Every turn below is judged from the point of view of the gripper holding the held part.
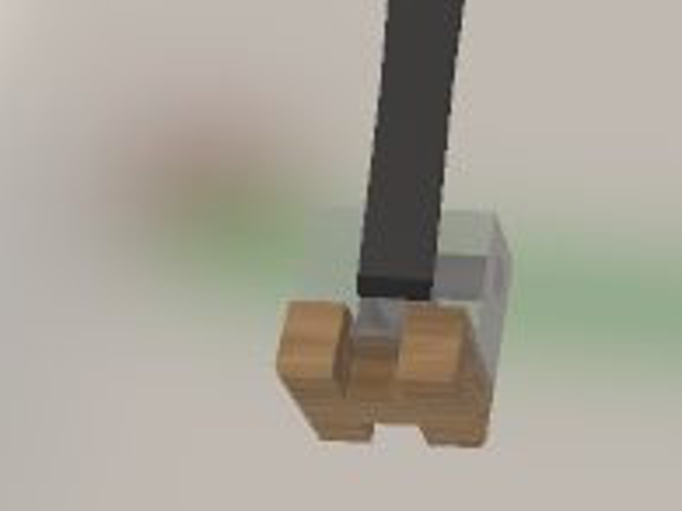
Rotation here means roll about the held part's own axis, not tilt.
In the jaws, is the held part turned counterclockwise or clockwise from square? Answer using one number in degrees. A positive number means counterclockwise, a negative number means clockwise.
-15
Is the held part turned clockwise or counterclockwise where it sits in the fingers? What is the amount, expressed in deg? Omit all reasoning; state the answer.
15 deg clockwise
